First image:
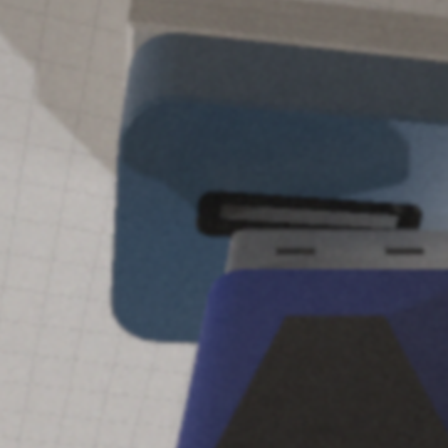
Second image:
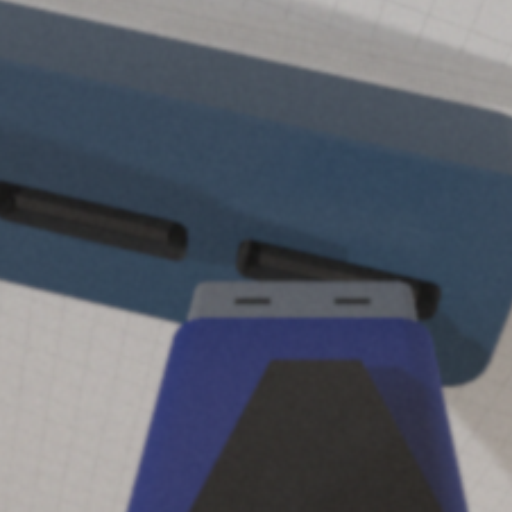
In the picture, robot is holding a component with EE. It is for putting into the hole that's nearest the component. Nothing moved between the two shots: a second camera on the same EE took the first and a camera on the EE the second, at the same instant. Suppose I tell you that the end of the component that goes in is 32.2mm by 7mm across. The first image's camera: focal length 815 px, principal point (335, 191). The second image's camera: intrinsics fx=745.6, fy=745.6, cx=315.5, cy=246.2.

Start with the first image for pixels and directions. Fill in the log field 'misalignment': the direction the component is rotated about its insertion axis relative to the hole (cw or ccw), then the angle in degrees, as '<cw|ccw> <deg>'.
ccw 10
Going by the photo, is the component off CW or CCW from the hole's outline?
It's off 10° CCW.
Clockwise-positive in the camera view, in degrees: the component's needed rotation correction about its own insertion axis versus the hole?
10°
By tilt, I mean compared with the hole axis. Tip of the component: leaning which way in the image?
Right
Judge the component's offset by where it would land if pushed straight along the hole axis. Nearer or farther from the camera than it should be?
farther
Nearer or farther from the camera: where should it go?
nearer
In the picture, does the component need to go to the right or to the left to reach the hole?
It needs to go to the left.
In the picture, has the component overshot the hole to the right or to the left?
It has overshot to the right.
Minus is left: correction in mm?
-4 mm
